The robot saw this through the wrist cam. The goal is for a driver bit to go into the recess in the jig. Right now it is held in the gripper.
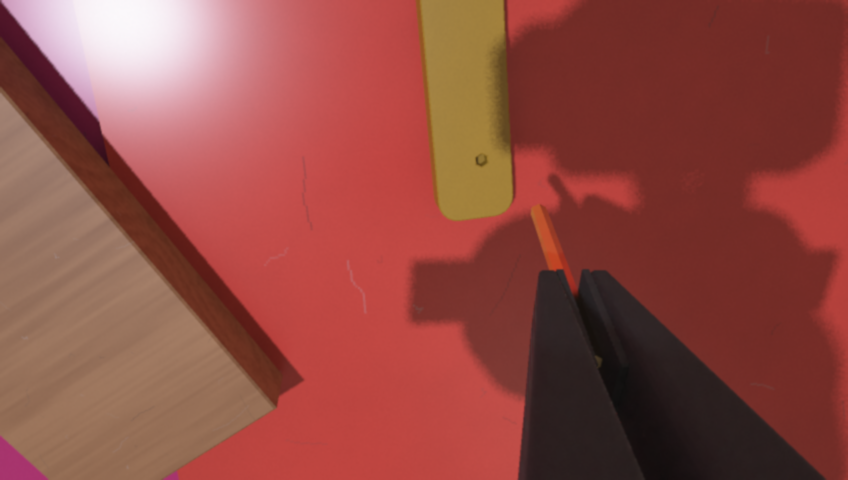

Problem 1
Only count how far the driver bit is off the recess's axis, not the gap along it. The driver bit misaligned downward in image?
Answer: Yes
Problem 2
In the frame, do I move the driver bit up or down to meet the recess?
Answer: up
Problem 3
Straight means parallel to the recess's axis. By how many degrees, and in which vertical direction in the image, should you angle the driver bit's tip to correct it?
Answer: 14.9° down
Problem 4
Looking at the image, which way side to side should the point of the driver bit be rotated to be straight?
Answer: Left
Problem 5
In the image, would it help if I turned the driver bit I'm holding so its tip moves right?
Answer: No
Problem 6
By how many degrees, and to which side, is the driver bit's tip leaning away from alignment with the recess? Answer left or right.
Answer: 6.7 degrees, right
